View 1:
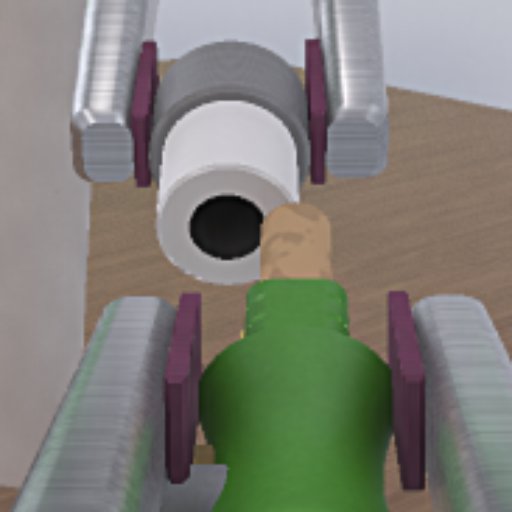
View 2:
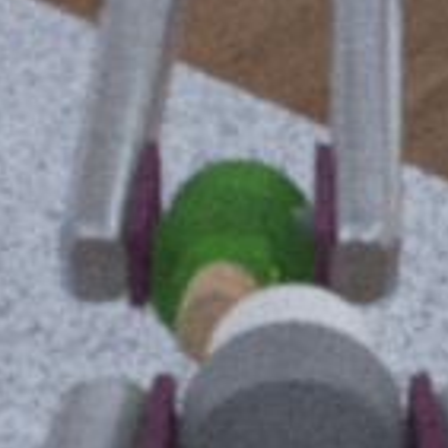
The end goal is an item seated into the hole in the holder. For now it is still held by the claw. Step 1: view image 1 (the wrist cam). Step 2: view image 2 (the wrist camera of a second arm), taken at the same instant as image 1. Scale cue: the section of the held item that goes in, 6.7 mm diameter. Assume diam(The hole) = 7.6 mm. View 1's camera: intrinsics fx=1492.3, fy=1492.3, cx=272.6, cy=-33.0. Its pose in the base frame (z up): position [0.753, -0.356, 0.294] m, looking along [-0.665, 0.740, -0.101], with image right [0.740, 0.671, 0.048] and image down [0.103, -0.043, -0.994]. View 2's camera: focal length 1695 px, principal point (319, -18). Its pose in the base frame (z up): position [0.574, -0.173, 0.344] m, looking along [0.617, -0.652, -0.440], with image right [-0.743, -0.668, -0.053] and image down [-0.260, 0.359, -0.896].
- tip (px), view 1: (296, 228)
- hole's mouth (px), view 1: (227, 227)
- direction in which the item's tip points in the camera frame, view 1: [0.01, -0.49, 0.87]
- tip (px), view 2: (214, 331)
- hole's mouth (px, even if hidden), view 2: (292, 366)
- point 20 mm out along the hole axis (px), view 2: (292, 289)
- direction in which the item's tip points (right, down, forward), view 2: [0.00, 0.05, -1.00]
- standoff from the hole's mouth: 3.2 mm
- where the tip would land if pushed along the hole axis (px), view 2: (212, 344)
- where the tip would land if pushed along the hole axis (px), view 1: (295, 210)

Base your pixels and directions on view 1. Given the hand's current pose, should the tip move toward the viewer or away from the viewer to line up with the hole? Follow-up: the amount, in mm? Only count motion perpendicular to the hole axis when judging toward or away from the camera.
2.0 mm away

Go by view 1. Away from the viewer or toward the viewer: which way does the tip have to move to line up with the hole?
away

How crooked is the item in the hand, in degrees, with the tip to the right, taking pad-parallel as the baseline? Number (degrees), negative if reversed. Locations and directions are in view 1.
0.0

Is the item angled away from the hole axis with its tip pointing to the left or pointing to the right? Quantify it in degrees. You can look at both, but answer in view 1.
1.1 degrees right

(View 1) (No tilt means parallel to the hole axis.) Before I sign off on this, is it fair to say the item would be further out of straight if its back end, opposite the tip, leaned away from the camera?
Yes

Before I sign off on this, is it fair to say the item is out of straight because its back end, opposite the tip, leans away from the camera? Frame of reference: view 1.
Yes

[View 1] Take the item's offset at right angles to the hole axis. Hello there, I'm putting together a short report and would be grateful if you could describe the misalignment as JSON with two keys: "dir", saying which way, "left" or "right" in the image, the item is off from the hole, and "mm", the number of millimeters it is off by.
{"dir": "right", "mm": 6.6}

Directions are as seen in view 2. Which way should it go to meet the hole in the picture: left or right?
Right

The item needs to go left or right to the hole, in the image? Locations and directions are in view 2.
Right

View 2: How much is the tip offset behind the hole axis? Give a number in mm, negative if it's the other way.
-1.4

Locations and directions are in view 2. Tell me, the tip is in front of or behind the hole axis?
in front
